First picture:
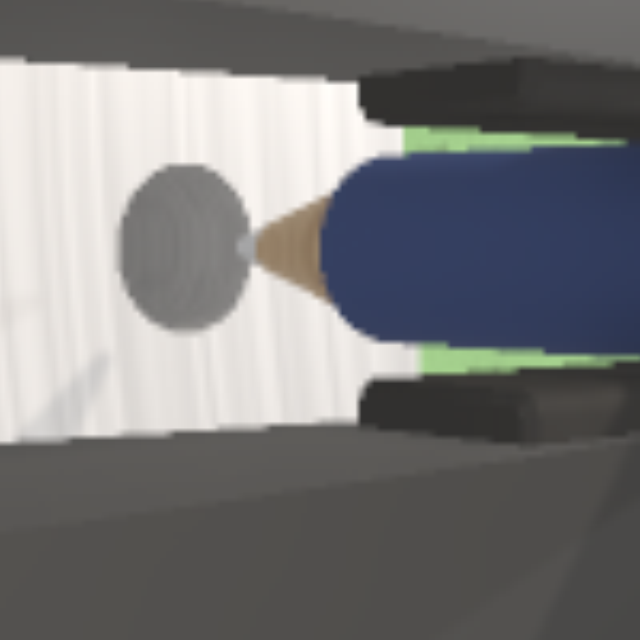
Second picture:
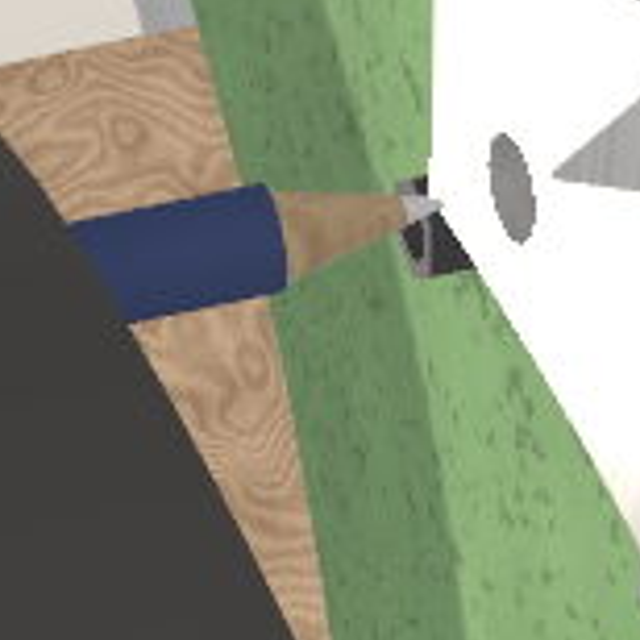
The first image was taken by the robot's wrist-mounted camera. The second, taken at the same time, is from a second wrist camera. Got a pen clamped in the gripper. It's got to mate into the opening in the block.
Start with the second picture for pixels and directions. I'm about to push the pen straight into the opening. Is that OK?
Yes. It's lined up and straight, so push it straight in.
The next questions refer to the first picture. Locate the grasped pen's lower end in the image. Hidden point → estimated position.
(242, 247)
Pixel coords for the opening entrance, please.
(186, 248)
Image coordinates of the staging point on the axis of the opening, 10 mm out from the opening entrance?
(264, 248)
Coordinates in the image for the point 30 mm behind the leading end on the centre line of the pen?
(549, 250)
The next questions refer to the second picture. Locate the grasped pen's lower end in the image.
(441, 202)
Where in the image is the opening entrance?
(510, 188)
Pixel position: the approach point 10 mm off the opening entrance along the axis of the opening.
(413, 208)
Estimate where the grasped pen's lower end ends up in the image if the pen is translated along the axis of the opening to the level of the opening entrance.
(510, 187)
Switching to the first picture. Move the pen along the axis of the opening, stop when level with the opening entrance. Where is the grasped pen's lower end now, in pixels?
(188, 247)
